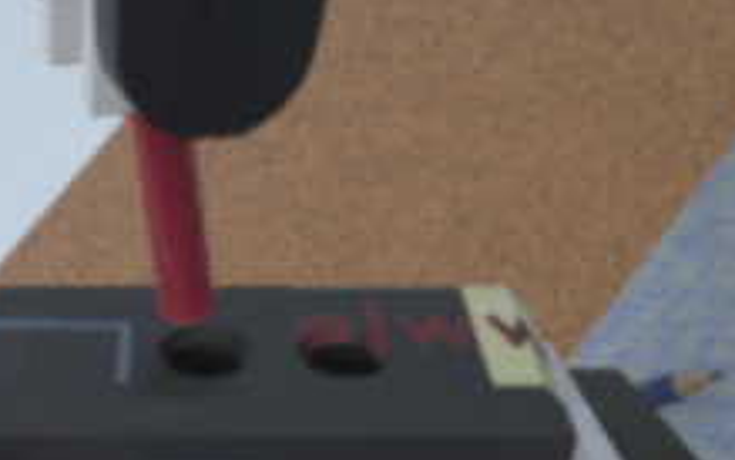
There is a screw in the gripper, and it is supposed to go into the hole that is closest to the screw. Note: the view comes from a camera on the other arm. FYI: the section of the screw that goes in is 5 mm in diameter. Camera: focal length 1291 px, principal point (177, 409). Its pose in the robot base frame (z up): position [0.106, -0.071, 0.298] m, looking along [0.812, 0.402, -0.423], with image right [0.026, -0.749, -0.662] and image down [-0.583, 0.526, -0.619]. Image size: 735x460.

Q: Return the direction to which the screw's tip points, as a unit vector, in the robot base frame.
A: [0.04, 0.57, -0.82]
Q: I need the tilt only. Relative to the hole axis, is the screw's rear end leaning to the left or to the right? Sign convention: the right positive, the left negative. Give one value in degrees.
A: -6.8
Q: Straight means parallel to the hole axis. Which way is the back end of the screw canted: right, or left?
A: It's canted left.
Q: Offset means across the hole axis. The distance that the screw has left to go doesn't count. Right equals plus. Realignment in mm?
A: 1.6 mm
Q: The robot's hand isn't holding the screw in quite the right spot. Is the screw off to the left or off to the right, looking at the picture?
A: It's off to the left.
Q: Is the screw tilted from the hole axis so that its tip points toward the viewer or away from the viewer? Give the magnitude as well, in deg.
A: 2.2 degrees away
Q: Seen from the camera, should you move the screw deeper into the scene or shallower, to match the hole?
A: Shallower
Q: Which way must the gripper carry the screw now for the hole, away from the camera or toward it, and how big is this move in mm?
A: Toward the camera, 3.4 mm.
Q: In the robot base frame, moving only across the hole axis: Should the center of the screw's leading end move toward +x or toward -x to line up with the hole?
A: -x
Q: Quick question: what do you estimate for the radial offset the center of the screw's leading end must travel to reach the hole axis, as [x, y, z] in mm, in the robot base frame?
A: [-3.4, -1.2, -1.1]
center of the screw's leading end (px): (187, 309)
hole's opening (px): (205, 350)
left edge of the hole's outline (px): (170, 350)
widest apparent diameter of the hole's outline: 70 px
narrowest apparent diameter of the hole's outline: 38 px
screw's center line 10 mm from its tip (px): (173, 208)
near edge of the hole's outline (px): (205, 370)
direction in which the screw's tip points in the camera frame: [0.12, 0.79, 0.61]
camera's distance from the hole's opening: 11.1 cm
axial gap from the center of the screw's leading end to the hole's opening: 2.1 mm
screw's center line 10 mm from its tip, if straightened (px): (188, 205)
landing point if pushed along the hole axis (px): (187, 329)
